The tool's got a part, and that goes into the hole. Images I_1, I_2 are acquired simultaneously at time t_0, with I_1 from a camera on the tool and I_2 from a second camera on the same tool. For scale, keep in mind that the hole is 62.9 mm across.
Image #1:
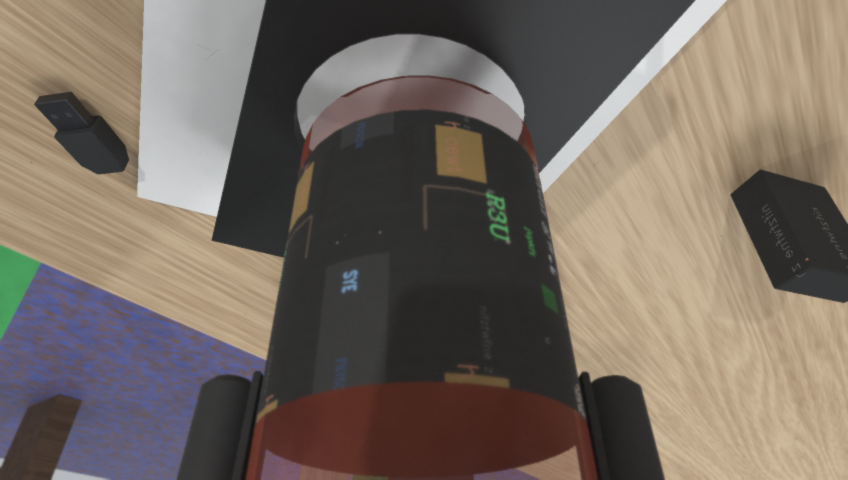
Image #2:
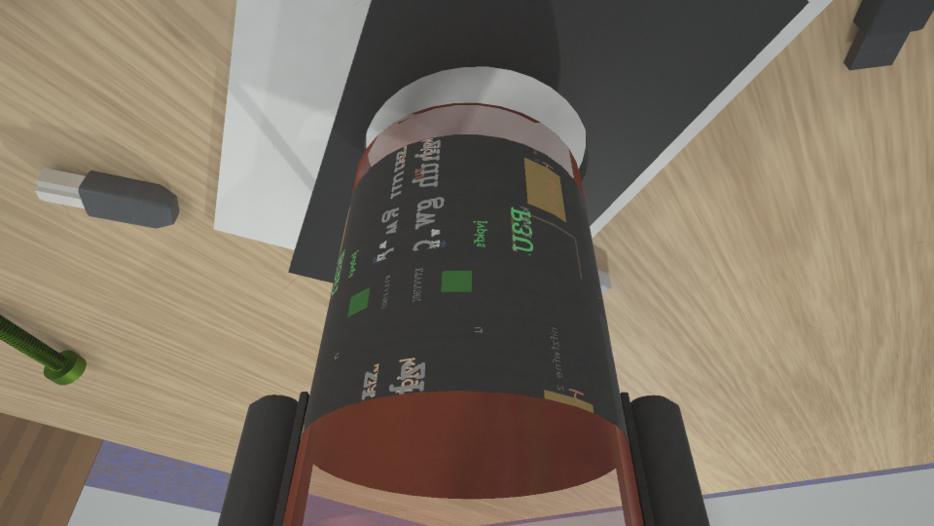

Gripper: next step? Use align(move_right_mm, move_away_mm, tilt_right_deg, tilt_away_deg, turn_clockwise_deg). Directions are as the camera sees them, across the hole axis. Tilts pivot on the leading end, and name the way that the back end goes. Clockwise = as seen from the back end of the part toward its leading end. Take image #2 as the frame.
align(2.2, 0.2, 1, 1, 0)
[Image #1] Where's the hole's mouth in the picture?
(410,138)
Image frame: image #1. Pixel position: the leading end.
(418,165)
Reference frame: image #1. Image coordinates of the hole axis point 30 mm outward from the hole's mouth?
(409,224)
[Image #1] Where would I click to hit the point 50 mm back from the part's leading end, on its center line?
(420,341)
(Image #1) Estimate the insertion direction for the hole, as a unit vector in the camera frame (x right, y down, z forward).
[0.00, -0.80, 0.60]
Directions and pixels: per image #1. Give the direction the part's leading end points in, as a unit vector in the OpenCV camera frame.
[-0.01, -0.81, 0.59]
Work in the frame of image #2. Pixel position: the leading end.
(468,193)
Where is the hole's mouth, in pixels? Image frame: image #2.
(475,167)
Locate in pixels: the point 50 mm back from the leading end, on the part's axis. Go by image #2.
(465,360)
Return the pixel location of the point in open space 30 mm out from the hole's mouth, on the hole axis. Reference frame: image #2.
(476,250)
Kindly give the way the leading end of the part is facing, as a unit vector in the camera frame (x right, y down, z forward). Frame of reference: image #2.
[0.01, -0.79, 0.62]
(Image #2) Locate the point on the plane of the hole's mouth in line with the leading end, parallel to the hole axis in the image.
(468,167)
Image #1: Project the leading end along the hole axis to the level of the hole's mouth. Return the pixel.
(418,139)
